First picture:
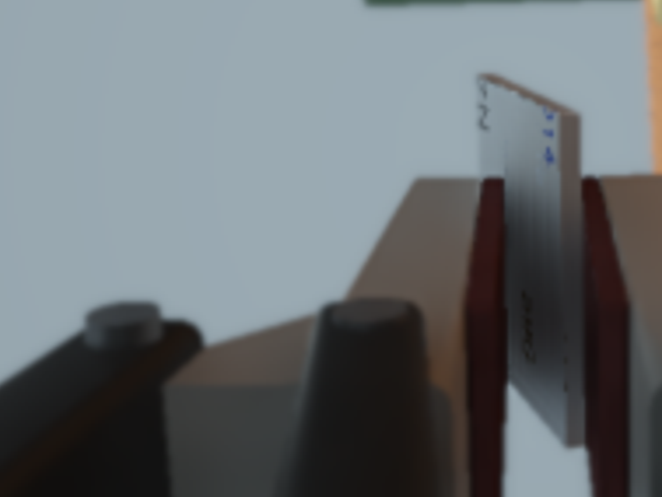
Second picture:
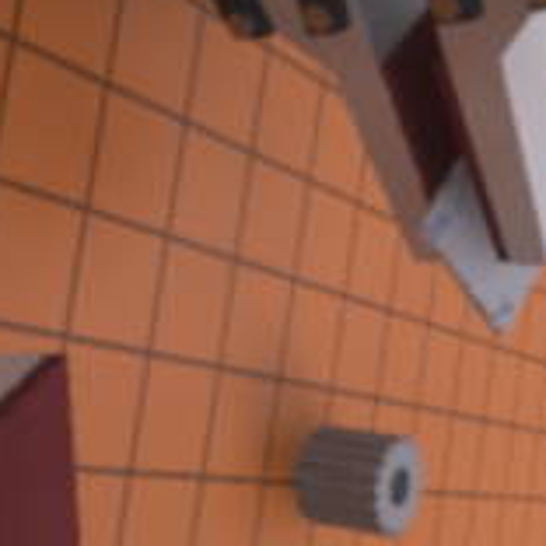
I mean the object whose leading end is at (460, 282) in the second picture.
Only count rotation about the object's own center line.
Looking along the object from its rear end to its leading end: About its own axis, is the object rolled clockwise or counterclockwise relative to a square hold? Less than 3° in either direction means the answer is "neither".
Clockwise
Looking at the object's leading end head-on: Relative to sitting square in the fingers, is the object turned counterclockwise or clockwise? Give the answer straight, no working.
Counterclockwise
